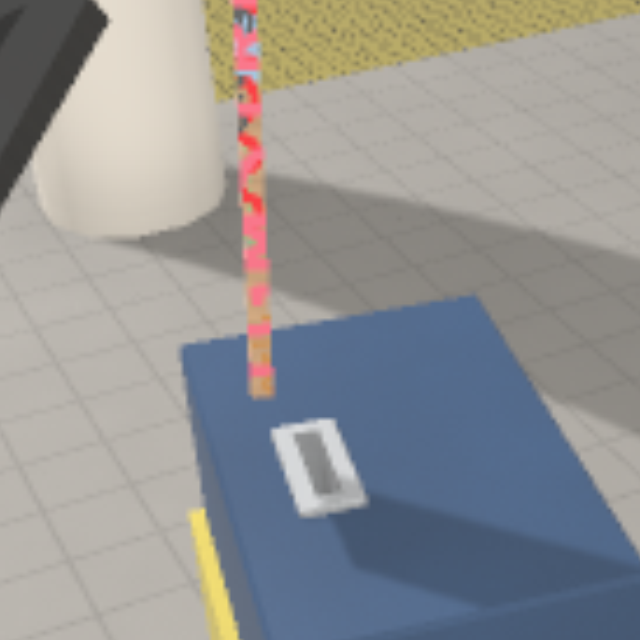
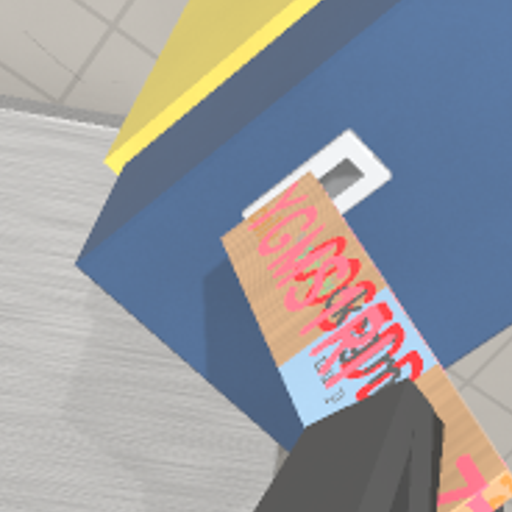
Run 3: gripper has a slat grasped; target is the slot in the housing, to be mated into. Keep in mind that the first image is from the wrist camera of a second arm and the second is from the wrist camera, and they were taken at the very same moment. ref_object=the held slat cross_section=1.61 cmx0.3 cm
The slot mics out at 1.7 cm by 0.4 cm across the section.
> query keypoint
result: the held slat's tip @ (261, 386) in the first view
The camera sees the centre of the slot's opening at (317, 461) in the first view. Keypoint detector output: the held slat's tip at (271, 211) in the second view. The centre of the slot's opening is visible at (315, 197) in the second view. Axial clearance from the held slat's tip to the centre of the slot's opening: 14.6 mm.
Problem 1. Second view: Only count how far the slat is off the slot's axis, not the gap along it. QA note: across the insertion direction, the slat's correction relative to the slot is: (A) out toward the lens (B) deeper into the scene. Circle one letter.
B
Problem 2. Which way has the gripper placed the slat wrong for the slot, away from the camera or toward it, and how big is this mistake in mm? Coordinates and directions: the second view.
Toward the camera, 3.8 mm.
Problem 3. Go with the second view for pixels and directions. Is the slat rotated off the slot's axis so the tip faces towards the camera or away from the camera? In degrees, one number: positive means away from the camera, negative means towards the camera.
13
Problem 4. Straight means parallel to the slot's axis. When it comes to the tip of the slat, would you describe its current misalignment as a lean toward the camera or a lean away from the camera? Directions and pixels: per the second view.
Away
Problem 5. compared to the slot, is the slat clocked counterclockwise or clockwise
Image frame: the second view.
clockwise
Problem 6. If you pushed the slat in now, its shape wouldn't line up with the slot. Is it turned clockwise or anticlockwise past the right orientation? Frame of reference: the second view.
It's turned clockwise past it.
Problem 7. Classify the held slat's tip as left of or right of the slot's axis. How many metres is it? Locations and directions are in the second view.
left, 0.0057 m
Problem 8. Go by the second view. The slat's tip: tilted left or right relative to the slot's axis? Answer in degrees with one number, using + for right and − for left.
-16
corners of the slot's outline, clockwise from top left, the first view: (292, 434), (318, 429), (343, 491), (316, 496)
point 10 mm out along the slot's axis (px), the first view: (311, 405)
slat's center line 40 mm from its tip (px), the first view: (248, 98)
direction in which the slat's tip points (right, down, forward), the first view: [0.00, 0.97, 0.24]
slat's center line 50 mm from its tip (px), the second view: (355, 364)
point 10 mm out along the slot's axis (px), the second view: (307, 229)
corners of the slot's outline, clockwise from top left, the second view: (267, 218), (347, 156), (365, 175), (284, 236)
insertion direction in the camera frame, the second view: [0.00, -0.61, 0.80]
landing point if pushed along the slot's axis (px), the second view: (285, 165)
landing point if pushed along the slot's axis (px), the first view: (271, 470)
